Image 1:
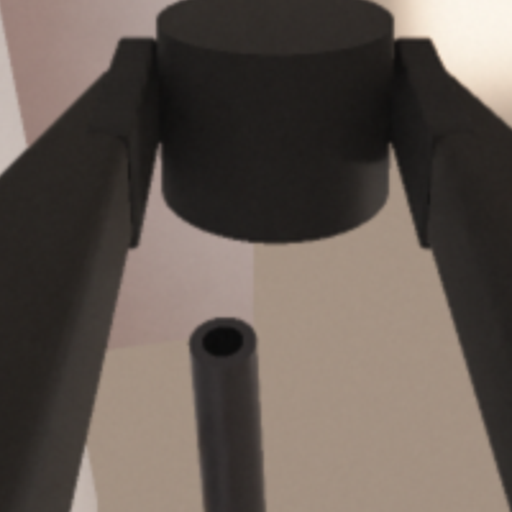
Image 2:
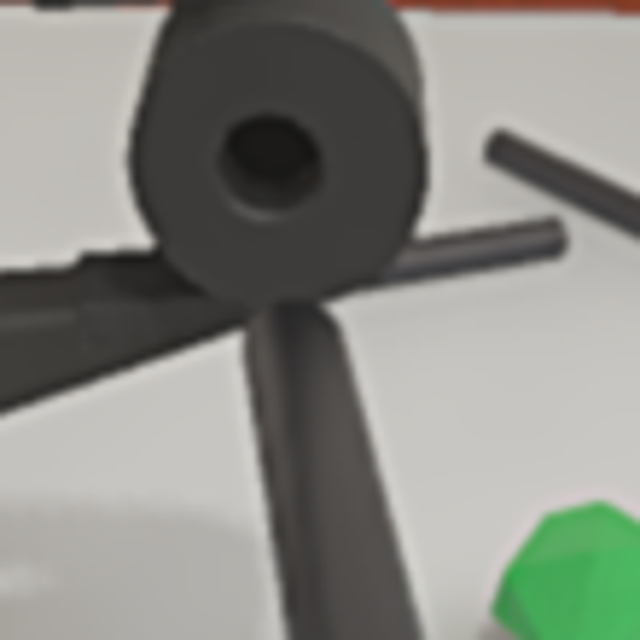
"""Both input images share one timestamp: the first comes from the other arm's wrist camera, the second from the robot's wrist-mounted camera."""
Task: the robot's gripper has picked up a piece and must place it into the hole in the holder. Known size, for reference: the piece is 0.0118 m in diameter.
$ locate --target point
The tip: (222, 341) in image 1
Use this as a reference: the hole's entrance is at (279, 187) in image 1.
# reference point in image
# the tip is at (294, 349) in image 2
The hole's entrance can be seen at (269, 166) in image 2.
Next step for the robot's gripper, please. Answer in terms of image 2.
Tilt the piece's tail end 6° left and 3° farther from the camera, pivoting on its tip. Move the piece 0.005 m left and 0.009 m closer to the camera. Then push it straight in.
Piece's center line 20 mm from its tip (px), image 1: (229, 429)
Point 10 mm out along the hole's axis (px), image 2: (266, 198)
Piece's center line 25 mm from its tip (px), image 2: (315, 449)
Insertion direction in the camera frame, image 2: [-0.04, -0.58, 0.81]
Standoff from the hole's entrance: 0.030 m
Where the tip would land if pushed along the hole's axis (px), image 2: (301, 241)
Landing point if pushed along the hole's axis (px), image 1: (220, 179)
